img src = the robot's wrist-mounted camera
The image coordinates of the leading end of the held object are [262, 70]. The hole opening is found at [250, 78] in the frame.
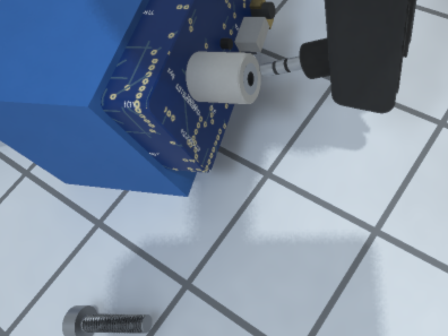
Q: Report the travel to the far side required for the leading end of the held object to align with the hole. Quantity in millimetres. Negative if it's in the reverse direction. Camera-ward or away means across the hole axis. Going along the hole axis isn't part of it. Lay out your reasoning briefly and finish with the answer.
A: Tip at [262, 70], hole at [250, 78]
Gap along the axis ≈ 3.6 mm
Pushed straight in, it lands at [249, 70]
Its miss has a component of 0.9 px to the near side
Scale that way ≈ 1.71 px/mm
Offset = 0.9 / 1.71 = 0.5 mm
=> 0.5
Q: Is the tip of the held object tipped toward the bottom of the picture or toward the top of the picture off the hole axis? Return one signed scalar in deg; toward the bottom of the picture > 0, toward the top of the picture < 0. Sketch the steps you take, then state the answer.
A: Tip at [262, 70]
10 mm back along its center line: [295, 64]
If it were straight, that would be at [298, 72]
The difference has a component of 8.0 px toward the top of the picture
At about 3.97 px/mm, that's 8.0 / 3.97 = 2.0 mm
Its back end leans asin(2.0 / 10) = 12° that way, so its tip points toward the bottom of the picture
=> 12
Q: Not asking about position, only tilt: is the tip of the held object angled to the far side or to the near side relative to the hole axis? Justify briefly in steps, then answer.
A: Tip at [262, 70]
10 mm back along its center line: [295, 64]
If it were straight, that would be at [298, 72]
The difference has a component of 2.2 px to the near side
At about 1.44 px/mm, that's 2.2 / 1.44 = 1.5 mm
Its back end leans asin(1.5 / 10) = 9° that way, so its tip points to the far side
=> Far side
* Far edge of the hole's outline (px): [253, 79]
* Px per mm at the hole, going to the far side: 1.7
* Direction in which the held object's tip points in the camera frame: [-0.90, 0.10, 0.41]
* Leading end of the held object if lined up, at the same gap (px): [263, 79]
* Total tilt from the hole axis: 15°
